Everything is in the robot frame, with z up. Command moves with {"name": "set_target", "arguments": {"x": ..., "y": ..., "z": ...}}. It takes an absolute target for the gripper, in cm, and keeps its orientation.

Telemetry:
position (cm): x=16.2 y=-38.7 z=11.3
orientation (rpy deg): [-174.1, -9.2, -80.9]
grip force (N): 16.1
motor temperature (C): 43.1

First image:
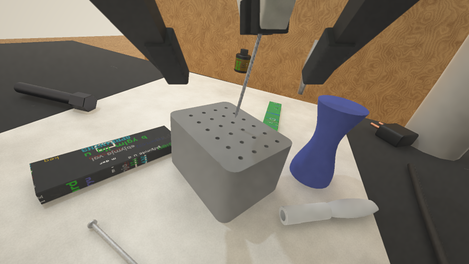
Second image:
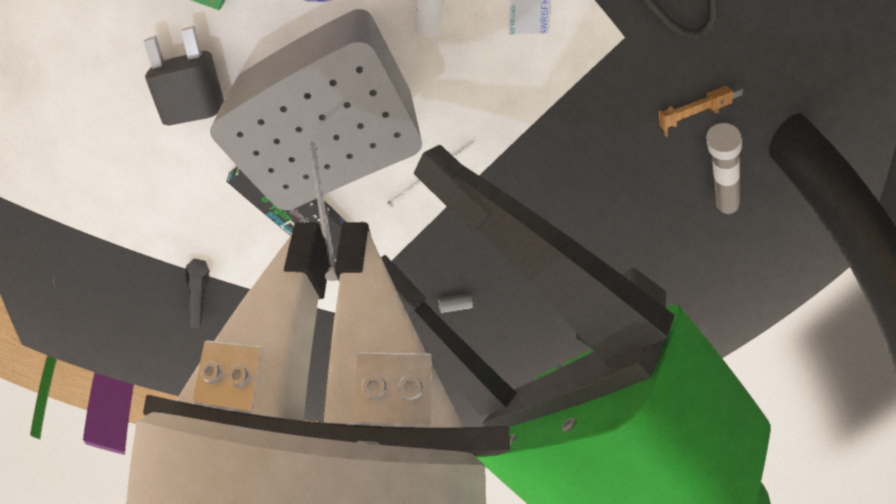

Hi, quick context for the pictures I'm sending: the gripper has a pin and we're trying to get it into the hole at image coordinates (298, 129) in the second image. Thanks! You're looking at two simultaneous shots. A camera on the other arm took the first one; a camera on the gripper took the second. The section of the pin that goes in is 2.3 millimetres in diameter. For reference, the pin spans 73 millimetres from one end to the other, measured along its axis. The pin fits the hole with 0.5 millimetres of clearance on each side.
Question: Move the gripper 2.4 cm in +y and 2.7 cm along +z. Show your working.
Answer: Now at x=16.2 y=-38.7 z=11.3
Move by x=0.0 y=2.4 z=2.7
x: 16.2 + 0.0 = 16.2
y: -38.7 + 2.4 = -36.3
z: 11.3 + 2.7 = 14.0
Answer: {"name": "set_target", "arguments": {"x": 16.2, "y": -36.3, "z": 14.0}}

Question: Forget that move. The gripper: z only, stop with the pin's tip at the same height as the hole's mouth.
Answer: {"name": "set_target", "arguments": {"x": 16.2, "y": -38.7, "z": 10.5}}
